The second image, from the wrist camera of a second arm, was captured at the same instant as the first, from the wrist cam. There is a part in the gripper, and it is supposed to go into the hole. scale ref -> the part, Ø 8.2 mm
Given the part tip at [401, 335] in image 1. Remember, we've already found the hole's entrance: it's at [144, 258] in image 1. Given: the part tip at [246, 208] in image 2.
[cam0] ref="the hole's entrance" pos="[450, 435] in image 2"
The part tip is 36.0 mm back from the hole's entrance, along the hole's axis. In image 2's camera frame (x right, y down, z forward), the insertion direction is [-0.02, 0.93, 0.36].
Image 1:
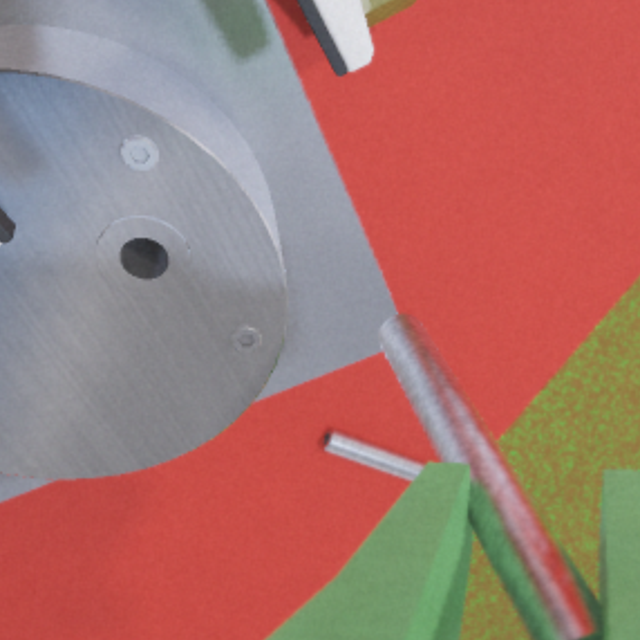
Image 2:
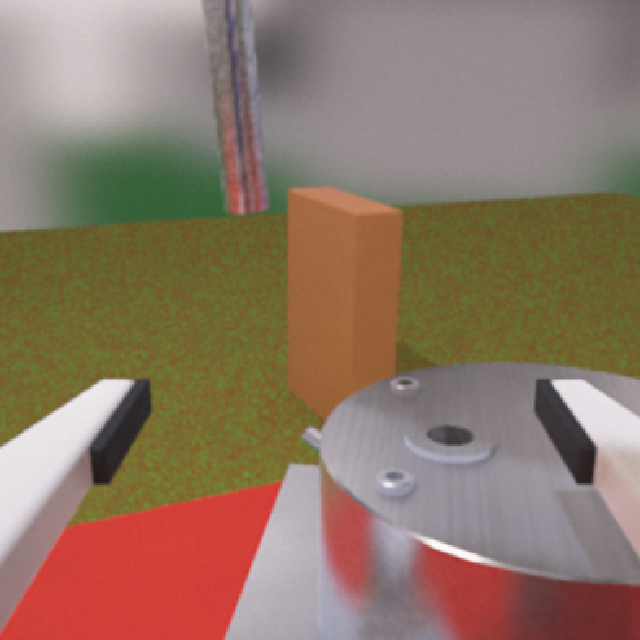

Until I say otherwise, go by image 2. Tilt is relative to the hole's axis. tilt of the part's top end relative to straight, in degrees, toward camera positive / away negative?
+3°
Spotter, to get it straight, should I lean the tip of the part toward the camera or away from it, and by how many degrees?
Toward the camera, 3°
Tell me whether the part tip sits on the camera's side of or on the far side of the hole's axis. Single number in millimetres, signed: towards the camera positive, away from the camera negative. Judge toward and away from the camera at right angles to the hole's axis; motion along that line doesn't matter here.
-19
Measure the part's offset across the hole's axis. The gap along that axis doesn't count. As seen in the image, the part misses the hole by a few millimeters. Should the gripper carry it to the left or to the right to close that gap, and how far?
To the right, 38 mm
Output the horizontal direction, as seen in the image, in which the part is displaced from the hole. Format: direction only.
left
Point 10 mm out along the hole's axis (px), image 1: [141, 280]
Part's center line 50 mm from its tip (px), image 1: [487, 486]
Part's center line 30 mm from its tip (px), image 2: [229, 32]
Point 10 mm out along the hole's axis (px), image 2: [454, 383]
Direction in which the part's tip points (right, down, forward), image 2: [0.05, 0.91, 0.41]
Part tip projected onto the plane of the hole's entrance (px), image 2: [250, 389]
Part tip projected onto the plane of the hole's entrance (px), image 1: [370, 254]
